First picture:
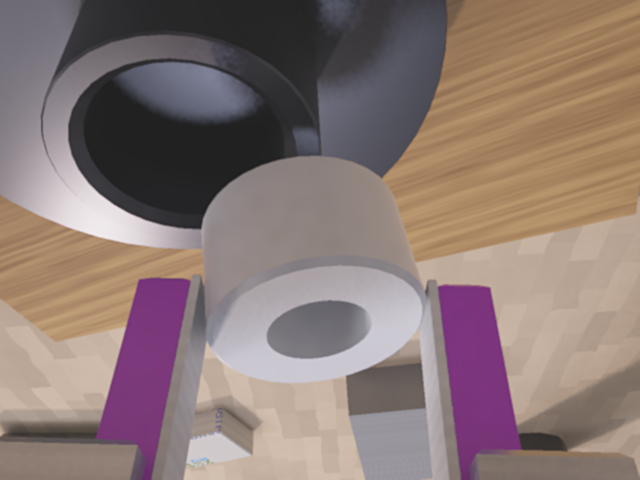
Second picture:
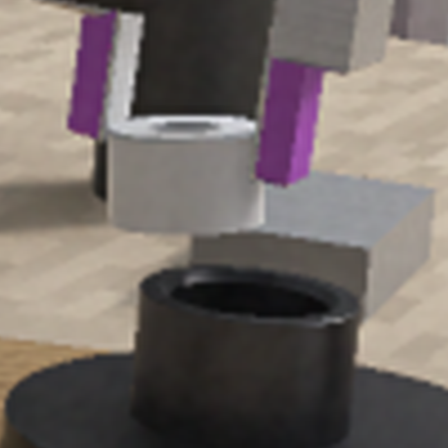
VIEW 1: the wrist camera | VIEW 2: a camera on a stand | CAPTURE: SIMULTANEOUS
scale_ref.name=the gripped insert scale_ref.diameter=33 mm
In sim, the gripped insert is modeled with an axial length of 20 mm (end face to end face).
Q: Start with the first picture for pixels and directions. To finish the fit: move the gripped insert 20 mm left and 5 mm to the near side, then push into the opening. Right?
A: No. Swing the gripped insert's rear end 7° left, pivoting on its leading end. Then make that move, and guide it straight in.
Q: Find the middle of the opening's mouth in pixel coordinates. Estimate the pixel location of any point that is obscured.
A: [185, 155]
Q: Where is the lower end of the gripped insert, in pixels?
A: [301, 230]
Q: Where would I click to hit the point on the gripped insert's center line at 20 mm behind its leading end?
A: [319, 330]
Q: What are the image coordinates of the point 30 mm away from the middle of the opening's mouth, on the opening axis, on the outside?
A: [163, 302]
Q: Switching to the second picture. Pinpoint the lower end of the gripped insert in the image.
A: [186, 221]
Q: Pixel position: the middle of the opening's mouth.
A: [250, 293]
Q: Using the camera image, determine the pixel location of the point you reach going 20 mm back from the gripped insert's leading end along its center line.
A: [184, 127]
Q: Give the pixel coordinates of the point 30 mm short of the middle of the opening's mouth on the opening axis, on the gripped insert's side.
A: [262, 150]
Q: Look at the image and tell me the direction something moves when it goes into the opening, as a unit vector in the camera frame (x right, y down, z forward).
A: [-0.08, 0.99, 0.10]
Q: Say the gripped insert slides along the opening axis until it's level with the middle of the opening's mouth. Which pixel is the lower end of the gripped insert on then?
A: [182, 268]
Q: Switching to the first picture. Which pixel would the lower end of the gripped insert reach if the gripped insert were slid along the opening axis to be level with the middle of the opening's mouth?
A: [300, 186]
